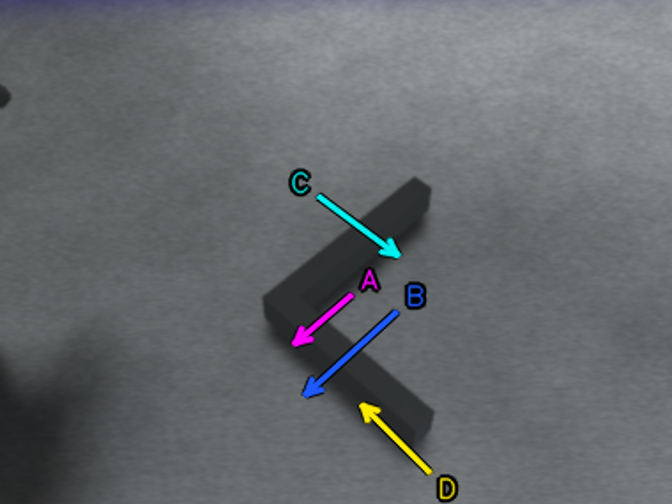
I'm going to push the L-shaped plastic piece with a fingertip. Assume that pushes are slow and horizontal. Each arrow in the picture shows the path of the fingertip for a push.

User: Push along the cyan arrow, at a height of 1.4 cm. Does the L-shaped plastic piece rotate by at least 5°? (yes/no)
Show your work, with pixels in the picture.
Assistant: The push goes from [319, 197] to [397, 254].
In the picture, it goes mostly right.
The center of mass is at [352, 297].
The push's line passes above the center of mass.
Pushing right, above the center of mass, turns it clockwise.
Answer: yes
